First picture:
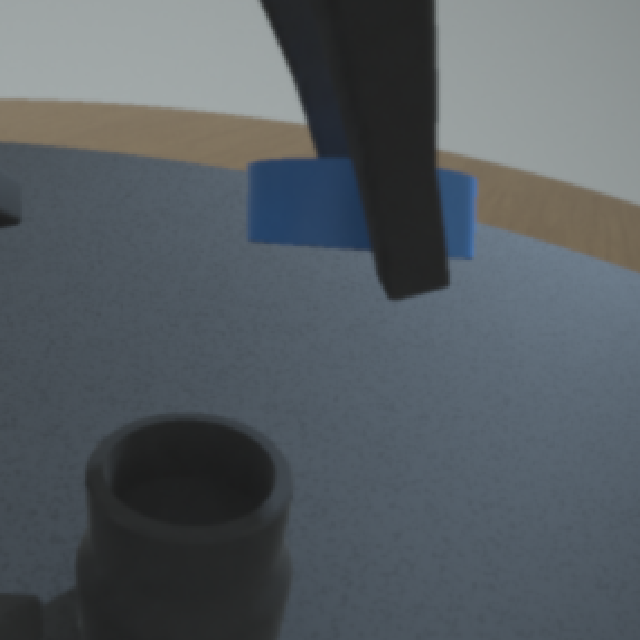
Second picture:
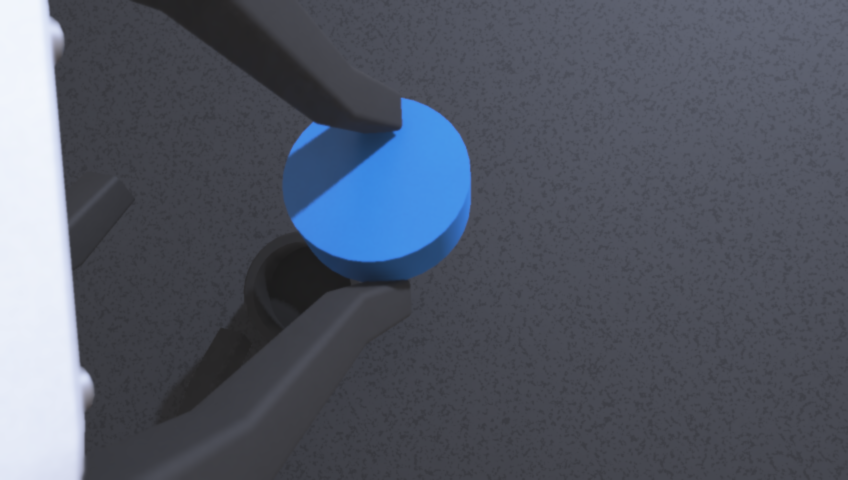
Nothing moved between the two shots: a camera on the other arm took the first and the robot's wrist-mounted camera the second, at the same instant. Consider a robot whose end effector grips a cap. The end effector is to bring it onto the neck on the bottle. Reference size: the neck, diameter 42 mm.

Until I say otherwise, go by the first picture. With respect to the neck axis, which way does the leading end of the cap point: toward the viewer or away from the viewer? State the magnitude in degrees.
18° toward
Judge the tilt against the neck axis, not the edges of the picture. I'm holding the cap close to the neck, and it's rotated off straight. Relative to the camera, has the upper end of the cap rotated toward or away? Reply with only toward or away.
away
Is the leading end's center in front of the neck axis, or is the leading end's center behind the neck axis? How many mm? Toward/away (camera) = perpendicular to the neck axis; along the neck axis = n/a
30 mm behind
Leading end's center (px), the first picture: (360, 248)
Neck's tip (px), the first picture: (190, 467)
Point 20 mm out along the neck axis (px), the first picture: (194, 380)
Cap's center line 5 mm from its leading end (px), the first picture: (361, 223)
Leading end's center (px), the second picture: (384, 202)
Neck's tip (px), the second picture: (301, 291)
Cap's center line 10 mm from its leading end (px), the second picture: (378, 184)
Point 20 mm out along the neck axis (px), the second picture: (282, 291)
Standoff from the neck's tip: 38 mm
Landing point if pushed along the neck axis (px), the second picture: (401, 220)
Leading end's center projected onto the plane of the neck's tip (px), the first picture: (337, 407)
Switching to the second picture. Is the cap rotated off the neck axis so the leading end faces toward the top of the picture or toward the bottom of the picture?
Down
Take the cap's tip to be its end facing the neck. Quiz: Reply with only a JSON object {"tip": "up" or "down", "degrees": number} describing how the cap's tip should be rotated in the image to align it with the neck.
{"tip": "up", "degrees": 18}
